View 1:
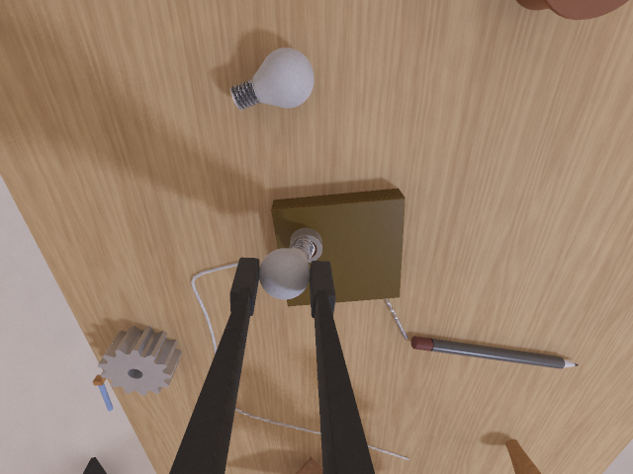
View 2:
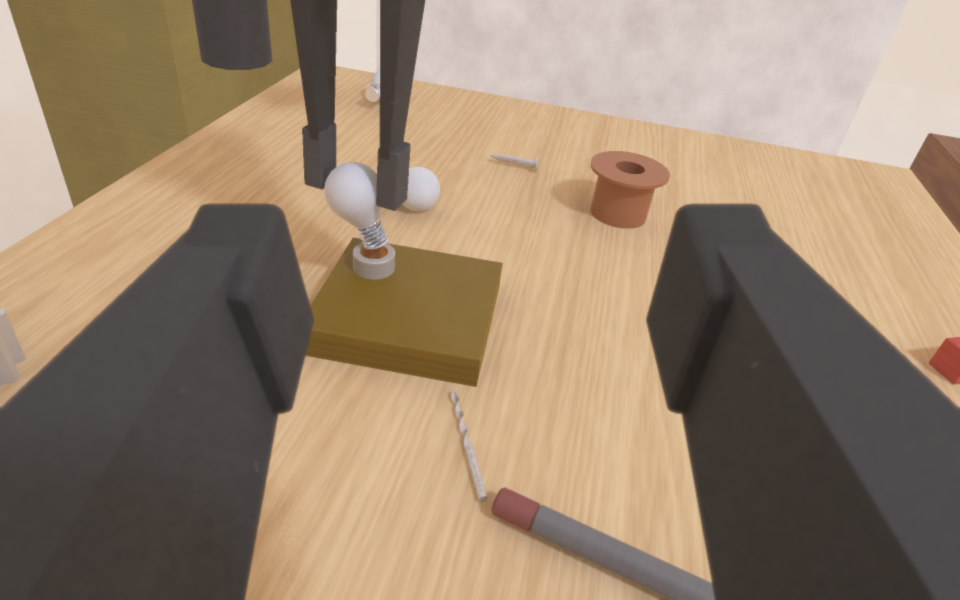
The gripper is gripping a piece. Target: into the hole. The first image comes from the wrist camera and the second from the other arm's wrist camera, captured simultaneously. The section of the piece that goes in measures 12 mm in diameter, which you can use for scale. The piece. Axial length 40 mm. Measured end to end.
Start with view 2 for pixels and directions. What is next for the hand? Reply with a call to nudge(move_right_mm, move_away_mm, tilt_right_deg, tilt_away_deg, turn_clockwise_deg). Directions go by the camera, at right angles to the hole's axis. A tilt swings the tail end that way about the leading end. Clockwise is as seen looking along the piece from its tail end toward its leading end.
nudge(-1.3, -3.1, 22, -8, 0)
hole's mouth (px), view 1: (305, 249)
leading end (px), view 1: (305, 246)
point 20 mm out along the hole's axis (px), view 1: (305, 269)
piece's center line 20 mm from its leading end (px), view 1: (290, 265)
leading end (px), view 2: (376, 243)
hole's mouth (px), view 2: (374, 251)
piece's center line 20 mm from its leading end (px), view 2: (360, 205)
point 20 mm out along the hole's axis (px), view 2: (374, 213)
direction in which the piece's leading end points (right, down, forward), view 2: [0.29, 0.81, 0.51]
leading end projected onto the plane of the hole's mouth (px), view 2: (376, 247)
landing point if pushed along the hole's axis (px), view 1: (305, 244)
